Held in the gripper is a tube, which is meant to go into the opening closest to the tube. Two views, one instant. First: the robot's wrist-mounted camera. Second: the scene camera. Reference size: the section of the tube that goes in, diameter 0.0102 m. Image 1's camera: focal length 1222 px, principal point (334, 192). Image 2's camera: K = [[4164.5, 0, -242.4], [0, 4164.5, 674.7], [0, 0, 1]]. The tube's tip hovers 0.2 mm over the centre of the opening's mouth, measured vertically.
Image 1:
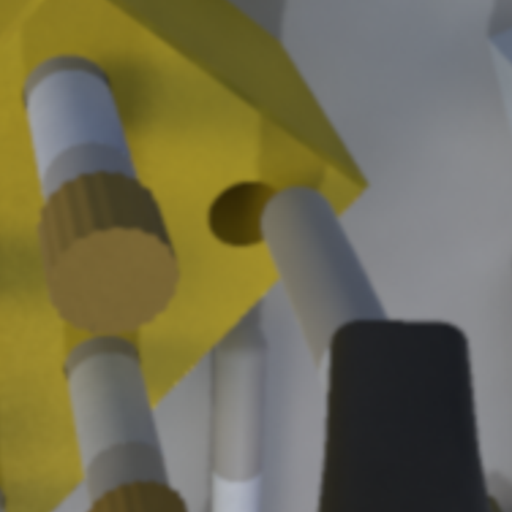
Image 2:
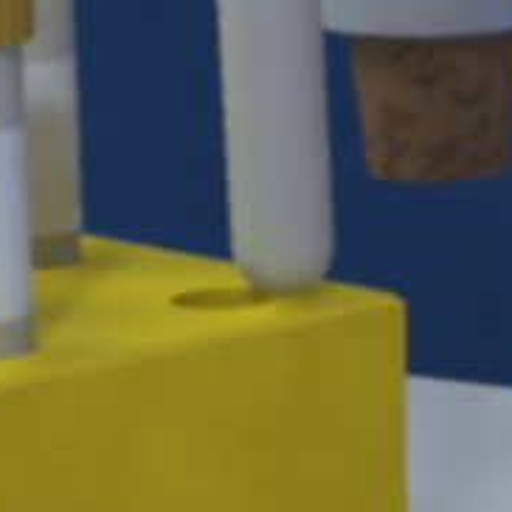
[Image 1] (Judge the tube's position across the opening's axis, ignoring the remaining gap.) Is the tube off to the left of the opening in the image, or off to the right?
It's off to the right.

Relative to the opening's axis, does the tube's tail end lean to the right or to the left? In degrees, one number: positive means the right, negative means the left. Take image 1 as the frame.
-1

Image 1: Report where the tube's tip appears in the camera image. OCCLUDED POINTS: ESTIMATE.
(290, 205)

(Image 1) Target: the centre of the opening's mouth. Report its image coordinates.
(246, 214)

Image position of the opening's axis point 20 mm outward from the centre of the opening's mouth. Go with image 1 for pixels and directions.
(282, 297)

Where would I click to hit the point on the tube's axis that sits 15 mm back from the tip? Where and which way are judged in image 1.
(316, 263)

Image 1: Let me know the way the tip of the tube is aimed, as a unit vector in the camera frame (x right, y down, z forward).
[-0.26, -0.49, 0.83]

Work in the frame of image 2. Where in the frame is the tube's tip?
(285, 294)

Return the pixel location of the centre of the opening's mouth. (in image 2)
(223, 298)

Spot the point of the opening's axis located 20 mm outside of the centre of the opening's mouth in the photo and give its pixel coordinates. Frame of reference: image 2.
(218, 104)

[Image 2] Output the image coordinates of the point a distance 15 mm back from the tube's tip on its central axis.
(277, 148)

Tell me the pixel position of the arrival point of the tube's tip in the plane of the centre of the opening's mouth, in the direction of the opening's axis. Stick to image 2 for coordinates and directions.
(285, 296)

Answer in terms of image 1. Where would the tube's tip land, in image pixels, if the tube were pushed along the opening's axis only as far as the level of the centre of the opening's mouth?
(290, 205)

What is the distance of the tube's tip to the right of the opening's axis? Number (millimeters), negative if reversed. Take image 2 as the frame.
+6.3

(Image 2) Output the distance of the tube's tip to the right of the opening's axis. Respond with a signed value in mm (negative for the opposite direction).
+6.3
